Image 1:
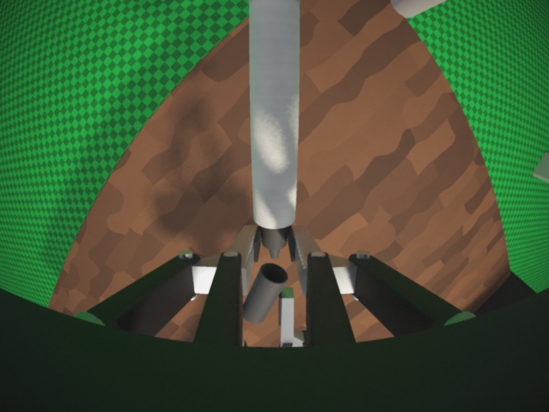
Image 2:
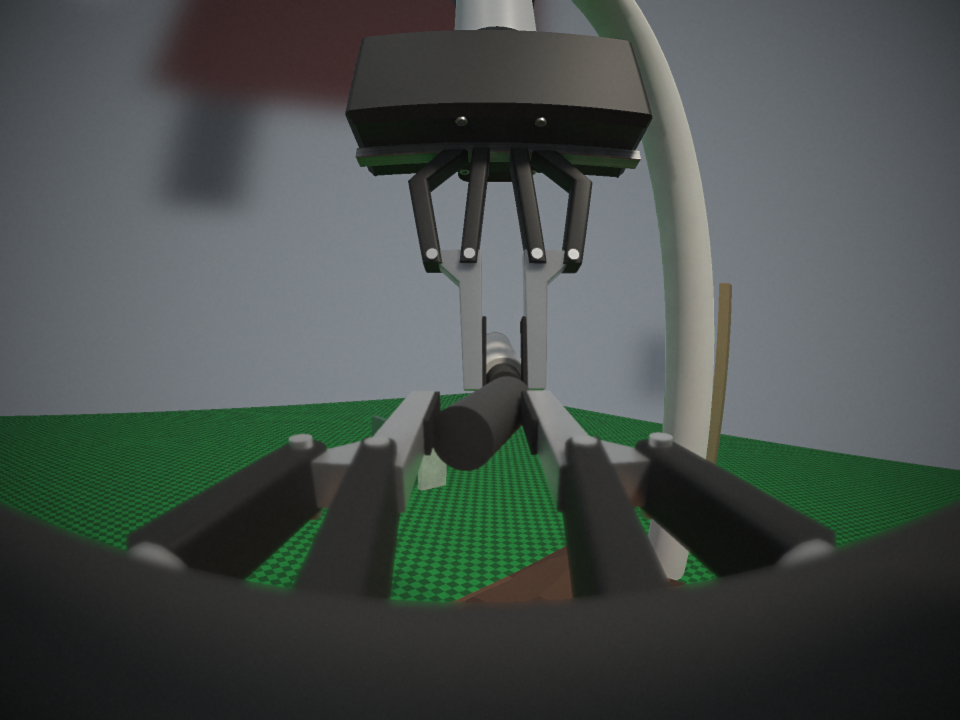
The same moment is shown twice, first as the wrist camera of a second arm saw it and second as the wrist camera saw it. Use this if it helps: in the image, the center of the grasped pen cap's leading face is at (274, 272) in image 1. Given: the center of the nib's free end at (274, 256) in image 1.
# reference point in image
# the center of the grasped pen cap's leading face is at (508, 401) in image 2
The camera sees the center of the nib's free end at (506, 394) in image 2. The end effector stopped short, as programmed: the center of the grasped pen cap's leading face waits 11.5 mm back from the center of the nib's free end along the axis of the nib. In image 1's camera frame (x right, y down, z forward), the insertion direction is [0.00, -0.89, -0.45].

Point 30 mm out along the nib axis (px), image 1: (274, 294)
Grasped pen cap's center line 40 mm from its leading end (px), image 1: (253, 313)
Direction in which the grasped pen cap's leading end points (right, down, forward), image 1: [0.35, -0.84, -0.42]
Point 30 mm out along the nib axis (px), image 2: (512, 418)
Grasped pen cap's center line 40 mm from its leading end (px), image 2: (461, 438)
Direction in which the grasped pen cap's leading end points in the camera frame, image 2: [0.36, -0.15, 0.92]
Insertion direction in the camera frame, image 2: [0.00, -0.16, 0.99]
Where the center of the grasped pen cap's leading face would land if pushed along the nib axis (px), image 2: (506, 393)
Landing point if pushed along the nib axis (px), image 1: (274, 257)

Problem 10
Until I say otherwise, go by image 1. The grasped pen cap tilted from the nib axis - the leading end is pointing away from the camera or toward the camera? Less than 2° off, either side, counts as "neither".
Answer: neither

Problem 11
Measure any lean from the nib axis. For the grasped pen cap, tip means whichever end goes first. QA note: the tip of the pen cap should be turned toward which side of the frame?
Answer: Left

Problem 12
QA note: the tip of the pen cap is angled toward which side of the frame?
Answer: Right
